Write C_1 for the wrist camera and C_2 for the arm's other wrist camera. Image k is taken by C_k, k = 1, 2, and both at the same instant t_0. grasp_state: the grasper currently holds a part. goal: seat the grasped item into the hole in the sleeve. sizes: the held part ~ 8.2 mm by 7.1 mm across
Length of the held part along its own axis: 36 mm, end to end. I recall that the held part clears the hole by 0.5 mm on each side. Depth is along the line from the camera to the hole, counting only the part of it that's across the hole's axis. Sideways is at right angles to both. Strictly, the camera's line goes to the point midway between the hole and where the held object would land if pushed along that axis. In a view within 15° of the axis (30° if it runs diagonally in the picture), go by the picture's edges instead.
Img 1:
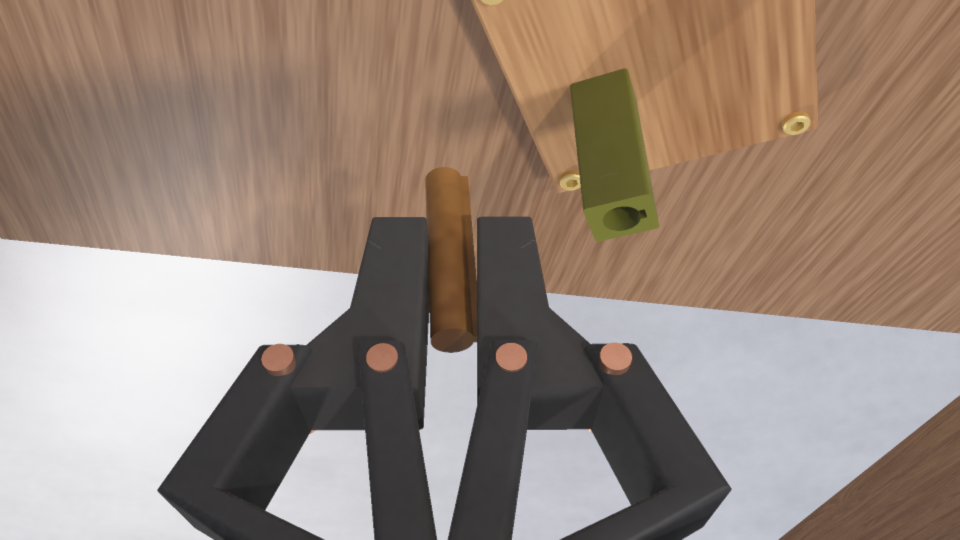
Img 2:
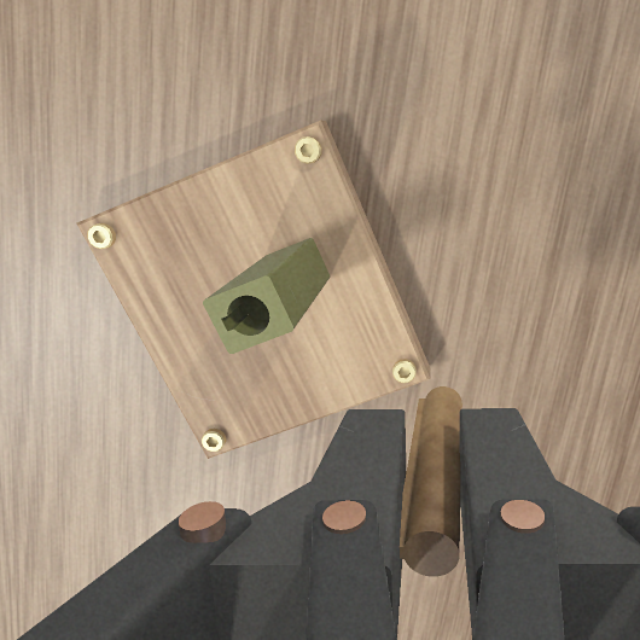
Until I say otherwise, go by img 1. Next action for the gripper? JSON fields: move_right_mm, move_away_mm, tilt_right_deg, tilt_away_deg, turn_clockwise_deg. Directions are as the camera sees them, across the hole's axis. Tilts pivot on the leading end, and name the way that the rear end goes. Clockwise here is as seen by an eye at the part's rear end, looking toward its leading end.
{"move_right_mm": 35.1, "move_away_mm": 20.0, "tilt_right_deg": -4, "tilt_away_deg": 2, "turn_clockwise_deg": -21}
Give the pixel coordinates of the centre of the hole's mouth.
(621, 218)
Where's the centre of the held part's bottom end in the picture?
(443, 180)
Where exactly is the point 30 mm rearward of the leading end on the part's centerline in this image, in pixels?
(450, 308)
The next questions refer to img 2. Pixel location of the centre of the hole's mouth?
(248, 315)
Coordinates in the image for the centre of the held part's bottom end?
(443, 403)
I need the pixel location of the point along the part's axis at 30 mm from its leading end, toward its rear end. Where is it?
(434, 516)
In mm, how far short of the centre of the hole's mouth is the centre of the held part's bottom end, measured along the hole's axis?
4 mm
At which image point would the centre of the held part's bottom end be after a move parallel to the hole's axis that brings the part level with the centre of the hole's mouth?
(442, 393)
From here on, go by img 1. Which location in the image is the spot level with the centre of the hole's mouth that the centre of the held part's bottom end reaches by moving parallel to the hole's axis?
(444, 165)
